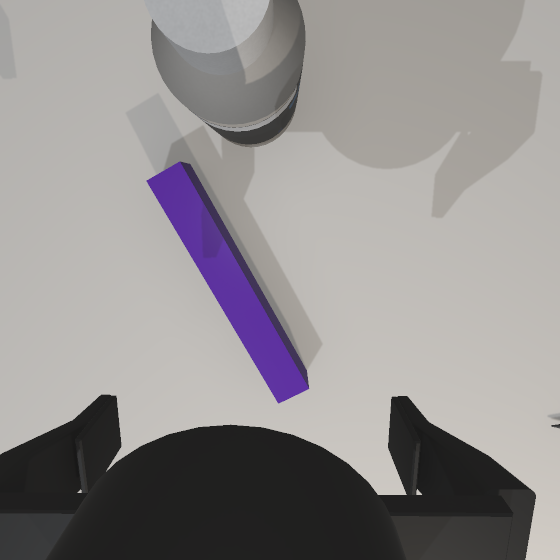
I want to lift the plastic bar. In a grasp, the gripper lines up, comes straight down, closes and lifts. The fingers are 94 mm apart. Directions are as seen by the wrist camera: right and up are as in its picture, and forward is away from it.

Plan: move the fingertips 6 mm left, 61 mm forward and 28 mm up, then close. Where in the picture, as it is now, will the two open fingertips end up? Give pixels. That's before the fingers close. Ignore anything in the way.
(156, 321) and (344, 322)

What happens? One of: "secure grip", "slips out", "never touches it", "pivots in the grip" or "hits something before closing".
never touches it

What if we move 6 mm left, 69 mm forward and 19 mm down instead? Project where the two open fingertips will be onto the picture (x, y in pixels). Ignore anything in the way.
(159, 411) and (340, 411)

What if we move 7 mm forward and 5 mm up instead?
(127, 401) and (383, 402)

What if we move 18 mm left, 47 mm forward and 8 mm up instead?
(122, 367) and (323, 368)

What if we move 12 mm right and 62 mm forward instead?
(192, 377) and (379, 378)

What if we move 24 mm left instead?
(50, 420) and (319, 422)

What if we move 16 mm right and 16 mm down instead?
(165, 467) and (435, 469)
